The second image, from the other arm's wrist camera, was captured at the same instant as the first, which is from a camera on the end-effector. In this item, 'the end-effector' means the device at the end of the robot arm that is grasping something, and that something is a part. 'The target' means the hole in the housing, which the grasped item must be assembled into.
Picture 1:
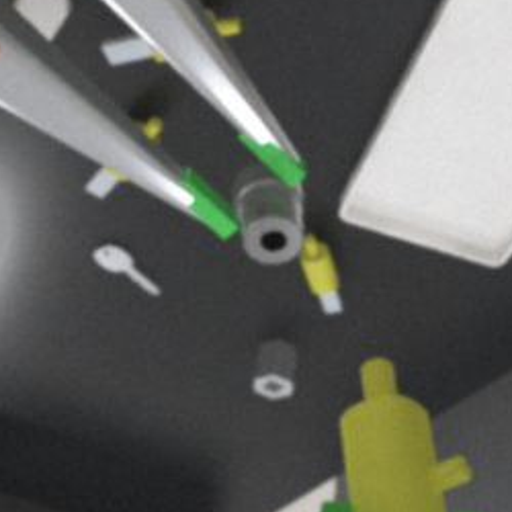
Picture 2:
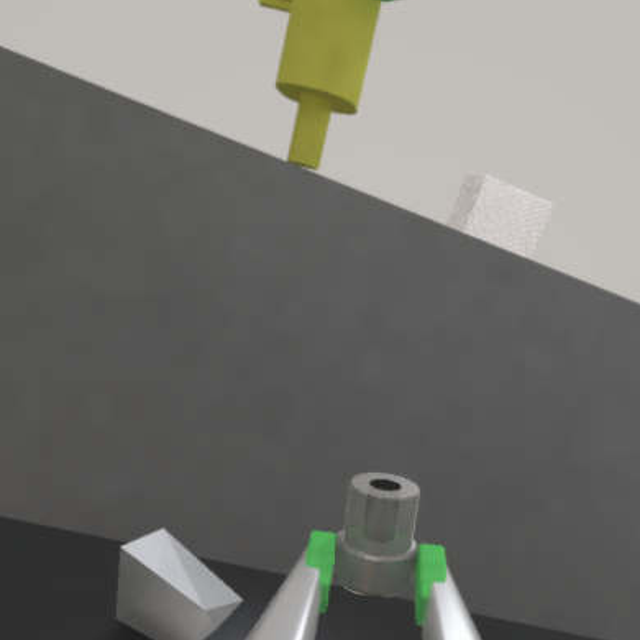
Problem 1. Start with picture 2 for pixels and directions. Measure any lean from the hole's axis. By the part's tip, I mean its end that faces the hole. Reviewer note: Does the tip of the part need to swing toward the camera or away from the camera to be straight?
The tip needs to swing 4° away from the camera.
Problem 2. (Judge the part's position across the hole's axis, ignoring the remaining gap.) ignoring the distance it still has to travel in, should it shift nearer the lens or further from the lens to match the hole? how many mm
further from the lens, 4 mm
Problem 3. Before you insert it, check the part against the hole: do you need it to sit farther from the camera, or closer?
Farther
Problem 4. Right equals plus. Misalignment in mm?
-26 mm
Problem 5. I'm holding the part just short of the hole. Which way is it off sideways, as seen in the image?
Left.
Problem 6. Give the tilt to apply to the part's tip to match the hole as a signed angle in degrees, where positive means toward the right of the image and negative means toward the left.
+7°
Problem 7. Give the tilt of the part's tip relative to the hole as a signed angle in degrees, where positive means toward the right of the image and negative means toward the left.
-7°
